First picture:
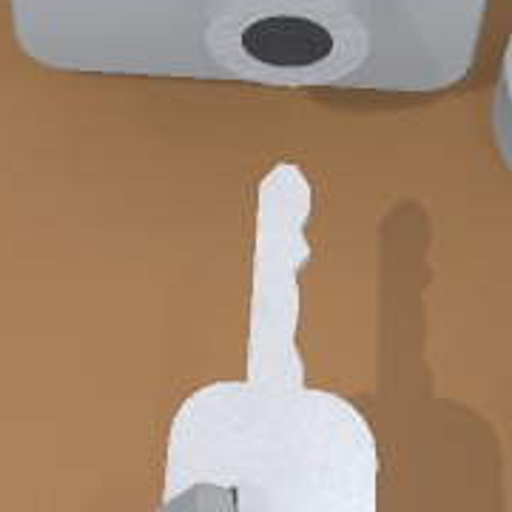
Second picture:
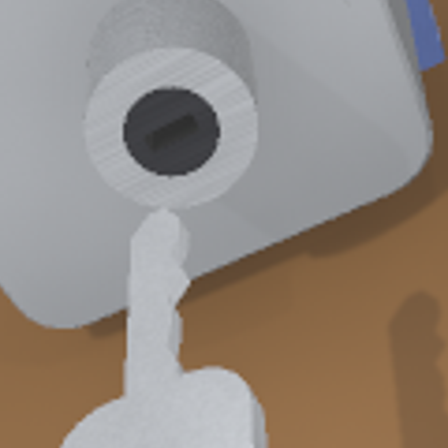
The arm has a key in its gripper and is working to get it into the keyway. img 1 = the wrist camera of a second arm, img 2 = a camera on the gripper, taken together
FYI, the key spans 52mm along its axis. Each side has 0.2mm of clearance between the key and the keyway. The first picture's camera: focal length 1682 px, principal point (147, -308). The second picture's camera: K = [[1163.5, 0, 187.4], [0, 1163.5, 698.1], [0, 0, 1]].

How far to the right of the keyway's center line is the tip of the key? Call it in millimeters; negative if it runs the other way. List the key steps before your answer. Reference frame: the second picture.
Tip at (161, 218), keyway at (171, 133)
Gap along the axis ≈ 21.8 mm
Pushed straight in, it lands at (160, 107)
Its miss has a component of 11.1 px left
Scale that way ≈ 7.65 px/mm
Offset = 11.1 / 7.65 = 1.5 mm
Answer: -1.5

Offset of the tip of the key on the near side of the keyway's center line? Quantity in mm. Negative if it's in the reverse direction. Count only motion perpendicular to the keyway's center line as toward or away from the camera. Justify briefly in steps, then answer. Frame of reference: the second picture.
The second picture: tip at (161, 218), keyway at (171, 133)
The first picture: tip at (287, 169), keyway at (287, 41)
Let g be the gap along the axis, d the offset away from the second picture's camera, and s the offset to the right in the second picture
s ≈ -1.4 mm
In the second picture it looks 9.2 mm out along the axis: 0.56 g + 0.83 d + 0.01 s = 9.2
In the first picture it looks 16.1 mm out along the axis: 0.84 g + 0.48 d + 0.26 s = 16.1
Solving: g = 21.6 mm, d = -3.5 mm
Answer: 3.5
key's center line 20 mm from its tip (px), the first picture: (279, 318)
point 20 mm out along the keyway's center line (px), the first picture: (283, 171)
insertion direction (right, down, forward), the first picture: [0.08, -0.71, 0.70]
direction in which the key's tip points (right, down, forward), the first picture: [0.11, -0.71, 0.70]
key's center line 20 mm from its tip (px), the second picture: (158, 337)
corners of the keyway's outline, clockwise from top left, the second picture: (142, 136), (191, 112), (200, 129), (152, 153)
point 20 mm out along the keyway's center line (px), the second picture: (173, 233)
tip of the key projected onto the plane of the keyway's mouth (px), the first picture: (290, 26)
